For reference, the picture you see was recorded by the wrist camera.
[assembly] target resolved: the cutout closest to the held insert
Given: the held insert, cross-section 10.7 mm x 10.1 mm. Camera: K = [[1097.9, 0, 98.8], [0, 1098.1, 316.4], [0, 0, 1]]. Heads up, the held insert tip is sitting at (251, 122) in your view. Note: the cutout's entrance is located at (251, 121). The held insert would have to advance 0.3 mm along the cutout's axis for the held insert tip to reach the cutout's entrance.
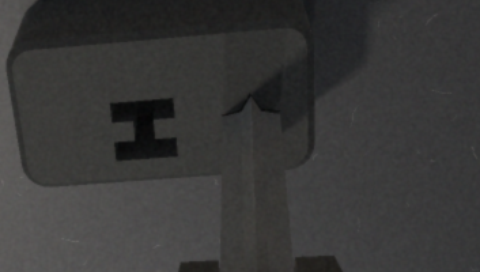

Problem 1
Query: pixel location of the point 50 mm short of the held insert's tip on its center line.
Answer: (256, 258)

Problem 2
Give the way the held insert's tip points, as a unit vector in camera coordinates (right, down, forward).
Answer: [0.10, -0.56, 0.82]

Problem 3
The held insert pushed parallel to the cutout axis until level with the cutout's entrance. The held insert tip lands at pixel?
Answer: (251, 121)

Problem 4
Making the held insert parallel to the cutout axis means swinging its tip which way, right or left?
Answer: Left

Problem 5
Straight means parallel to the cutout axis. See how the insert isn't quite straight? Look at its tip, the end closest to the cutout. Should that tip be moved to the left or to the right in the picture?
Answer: Left

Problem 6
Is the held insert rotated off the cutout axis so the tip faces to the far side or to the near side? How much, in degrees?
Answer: Near side, 1°
